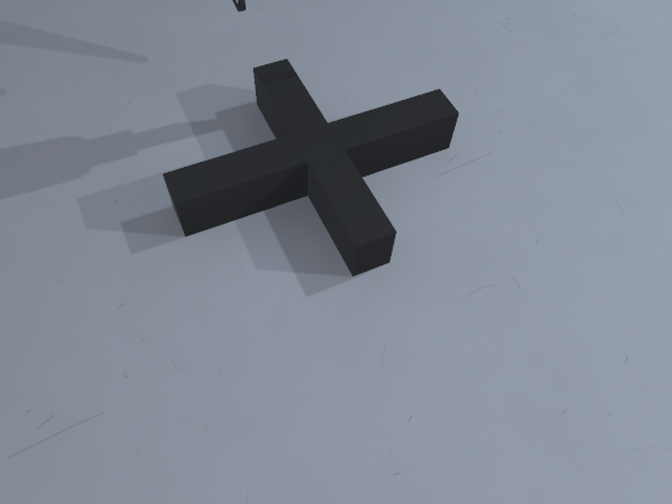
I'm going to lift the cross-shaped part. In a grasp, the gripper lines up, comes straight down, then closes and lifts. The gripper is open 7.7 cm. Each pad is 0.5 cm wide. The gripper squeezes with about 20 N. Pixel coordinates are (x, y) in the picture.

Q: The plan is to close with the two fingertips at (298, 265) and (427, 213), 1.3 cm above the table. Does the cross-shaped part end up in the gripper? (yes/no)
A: yes
